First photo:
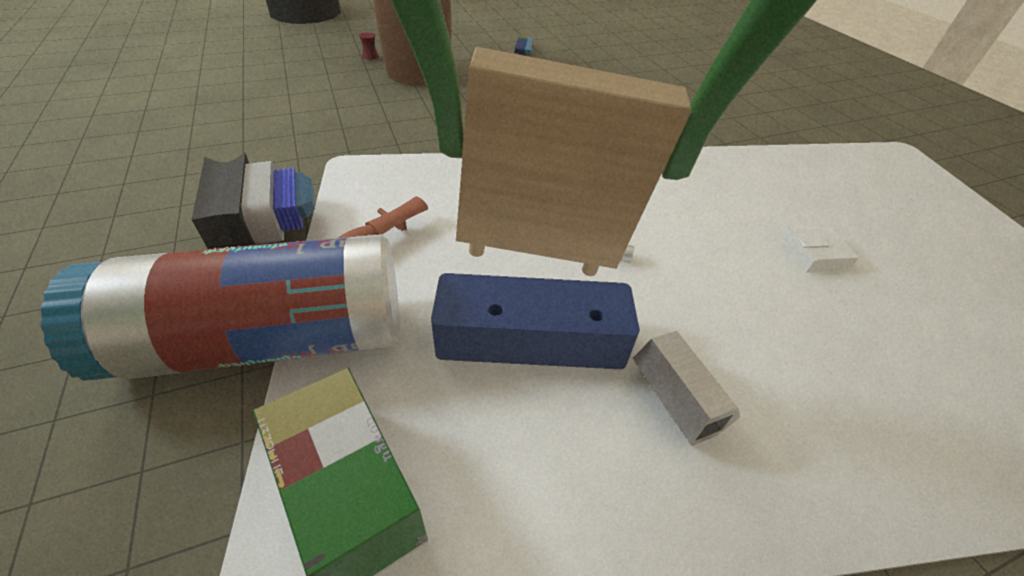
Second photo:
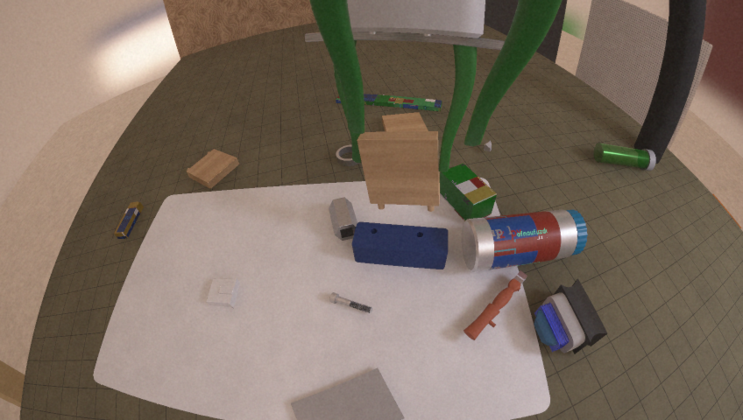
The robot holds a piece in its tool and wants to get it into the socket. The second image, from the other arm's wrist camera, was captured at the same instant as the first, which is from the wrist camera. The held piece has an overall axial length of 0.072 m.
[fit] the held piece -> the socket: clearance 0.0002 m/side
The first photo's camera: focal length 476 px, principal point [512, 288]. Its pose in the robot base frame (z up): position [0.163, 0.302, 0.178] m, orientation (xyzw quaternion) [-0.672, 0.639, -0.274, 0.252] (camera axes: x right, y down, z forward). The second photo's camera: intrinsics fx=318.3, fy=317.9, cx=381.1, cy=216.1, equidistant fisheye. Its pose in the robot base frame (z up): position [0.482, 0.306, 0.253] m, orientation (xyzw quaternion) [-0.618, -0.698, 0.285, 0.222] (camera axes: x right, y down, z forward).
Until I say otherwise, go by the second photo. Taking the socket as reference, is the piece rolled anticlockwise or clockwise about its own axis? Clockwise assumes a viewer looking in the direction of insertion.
Clockwise
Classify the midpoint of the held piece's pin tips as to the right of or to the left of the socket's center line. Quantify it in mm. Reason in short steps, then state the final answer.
Leading end at [405, 208], socket at [396, 232]
Gap along the axis ≈ 30.7 mm
Pushed straight in, it lands at [405, 231]
Its miss has a component of 8.9 px to the right
Scale that way ≈ 1.08 px/mm
Offset = 8.9 / 1.08 = 8.2 mm
Final answer: 8.2 mm right
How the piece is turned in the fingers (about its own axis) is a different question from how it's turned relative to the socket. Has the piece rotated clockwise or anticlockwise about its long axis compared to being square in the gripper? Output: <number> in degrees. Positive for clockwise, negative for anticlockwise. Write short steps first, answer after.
Across its leading end, its midline runs from [378, 207] to [434, 209]
Square in the fingers, that would run from [378, 207] to [434, 210]
So it's rolled about 1° anticlockwise
Final answer: -1
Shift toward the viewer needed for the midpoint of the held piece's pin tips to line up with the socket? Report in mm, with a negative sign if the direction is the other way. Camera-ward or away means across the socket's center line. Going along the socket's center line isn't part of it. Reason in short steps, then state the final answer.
The second photo: leading end at [405, 208], socket at [396, 232]
The first photo: leading end at [532, 262], socket at [546, 312]
Let g be the gap along the axis, d the offset away from the second photo's camera, and s the offset to the right in the second photo
s ≈ 8.2 mm
In the second photo it looks 20.3 mm out along the axis: 0.63 g + 0.77 d - 0.02 s = 20.3
In the first photo it looks 17.9 mm out along the axis: 0.66 g - 0.73 d - 0.17 s = 17.9
Solving: g = 30.8 mm, d = 1.4 mm
Final answer: 1.4
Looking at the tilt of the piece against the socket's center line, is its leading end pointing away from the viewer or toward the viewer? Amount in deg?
4 degrees toward
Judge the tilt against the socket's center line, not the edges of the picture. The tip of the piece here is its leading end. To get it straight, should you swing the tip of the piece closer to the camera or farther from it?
farther
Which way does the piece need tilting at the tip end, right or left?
Left
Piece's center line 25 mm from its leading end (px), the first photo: [546, 211]
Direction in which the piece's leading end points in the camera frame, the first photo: [-0.15, 0.63, 0.76]
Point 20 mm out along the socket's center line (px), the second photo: [396, 218]
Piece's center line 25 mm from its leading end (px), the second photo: [403, 185]
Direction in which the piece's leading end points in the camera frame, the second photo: [0.13, 0.73, 0.68]
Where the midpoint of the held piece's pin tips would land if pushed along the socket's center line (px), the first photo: [527, 315]
